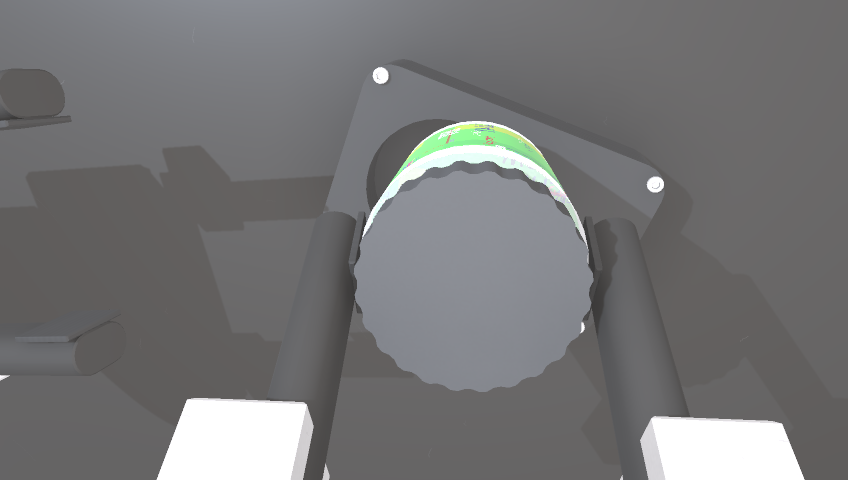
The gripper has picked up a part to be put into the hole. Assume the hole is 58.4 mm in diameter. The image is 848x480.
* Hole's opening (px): [437, 192]
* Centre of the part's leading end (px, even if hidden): [475, 200]
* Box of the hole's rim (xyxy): [366, 119, 511, 260]
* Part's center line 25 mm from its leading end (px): [474, 220]
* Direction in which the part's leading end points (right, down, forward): [0.09, -0.31, 0.95]
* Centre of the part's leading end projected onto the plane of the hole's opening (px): [478, 183]
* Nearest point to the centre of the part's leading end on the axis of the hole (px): [430, 211]
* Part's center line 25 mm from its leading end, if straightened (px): [470, 224]
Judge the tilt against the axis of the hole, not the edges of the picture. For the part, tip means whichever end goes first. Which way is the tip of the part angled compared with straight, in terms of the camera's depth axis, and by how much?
Away from the camera, 4°
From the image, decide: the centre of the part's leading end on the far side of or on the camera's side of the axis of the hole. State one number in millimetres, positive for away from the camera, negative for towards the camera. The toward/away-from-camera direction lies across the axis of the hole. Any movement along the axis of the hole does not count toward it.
-8.8
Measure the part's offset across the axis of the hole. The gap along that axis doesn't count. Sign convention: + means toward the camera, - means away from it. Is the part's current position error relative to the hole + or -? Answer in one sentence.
The error is +.
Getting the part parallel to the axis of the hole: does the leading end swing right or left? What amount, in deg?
2 deg right
